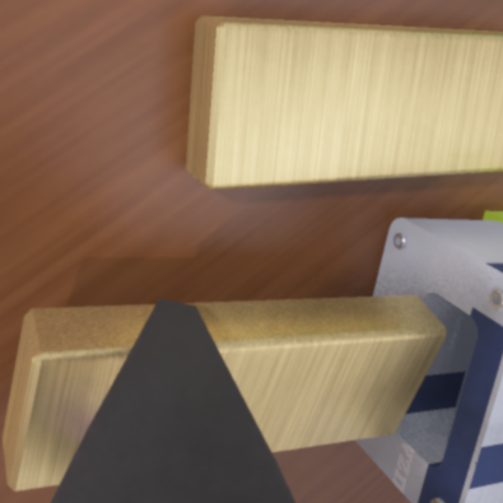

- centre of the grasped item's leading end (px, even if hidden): [407, 365]
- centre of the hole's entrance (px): [432, 378]
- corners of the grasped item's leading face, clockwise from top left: [418, 298], [447, 331], [395, 429], [371, 394]
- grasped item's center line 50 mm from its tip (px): [218, 382]
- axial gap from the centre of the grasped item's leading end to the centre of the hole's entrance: 2.2 mm
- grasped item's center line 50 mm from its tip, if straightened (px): [218, 382]
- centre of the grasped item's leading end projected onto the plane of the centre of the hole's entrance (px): [414, 364]

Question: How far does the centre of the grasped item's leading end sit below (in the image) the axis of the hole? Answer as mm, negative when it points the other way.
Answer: -3.5

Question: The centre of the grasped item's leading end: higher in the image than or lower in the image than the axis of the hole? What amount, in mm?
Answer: higher, 3.5 mm

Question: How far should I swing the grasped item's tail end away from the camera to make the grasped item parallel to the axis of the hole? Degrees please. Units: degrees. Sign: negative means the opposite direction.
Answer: 0

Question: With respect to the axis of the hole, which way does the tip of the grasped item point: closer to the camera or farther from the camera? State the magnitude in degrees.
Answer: 0 degrees

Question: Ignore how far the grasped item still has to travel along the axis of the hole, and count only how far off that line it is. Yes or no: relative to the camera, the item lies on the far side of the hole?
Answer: Yes

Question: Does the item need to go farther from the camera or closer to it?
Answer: Closer to the camera, by 5.4 mm.

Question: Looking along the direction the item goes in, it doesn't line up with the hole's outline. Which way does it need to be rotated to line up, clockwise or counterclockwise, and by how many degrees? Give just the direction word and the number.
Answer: counterclockwise 13

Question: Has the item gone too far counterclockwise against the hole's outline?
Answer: No
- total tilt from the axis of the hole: 0 degrees
